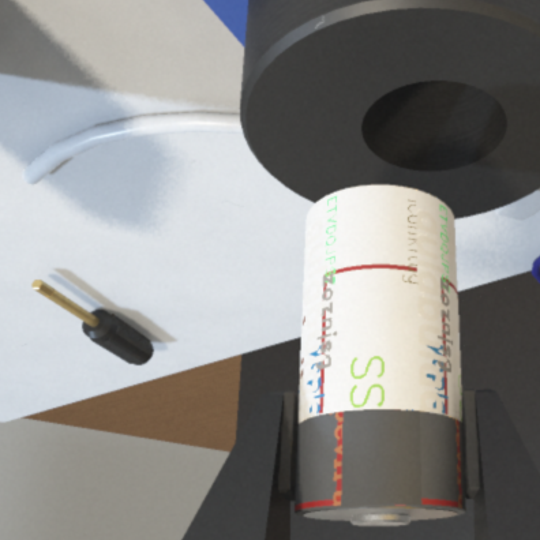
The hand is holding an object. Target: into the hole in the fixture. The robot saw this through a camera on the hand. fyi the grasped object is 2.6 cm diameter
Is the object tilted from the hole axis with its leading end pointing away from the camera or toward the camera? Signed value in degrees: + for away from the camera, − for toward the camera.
0
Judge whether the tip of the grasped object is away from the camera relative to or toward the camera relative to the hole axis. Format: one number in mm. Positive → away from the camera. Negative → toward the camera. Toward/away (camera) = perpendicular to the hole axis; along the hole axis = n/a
-5.9
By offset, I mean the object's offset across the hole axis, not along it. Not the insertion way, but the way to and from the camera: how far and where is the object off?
5.9 mm too close to the camera
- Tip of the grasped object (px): (380, 223)
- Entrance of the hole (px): (434, 130)
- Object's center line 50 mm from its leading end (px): (380, 515)
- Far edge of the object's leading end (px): (384, 256)
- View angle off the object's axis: 61 degrees
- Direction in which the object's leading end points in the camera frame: [-0.01, -0.95, 0.32]
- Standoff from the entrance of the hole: 23.4 mm
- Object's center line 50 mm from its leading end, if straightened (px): (380, 515)
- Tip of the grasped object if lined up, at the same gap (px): (437, 238)
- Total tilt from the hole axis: 0 degrees
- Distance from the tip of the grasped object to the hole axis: 11.7 mm
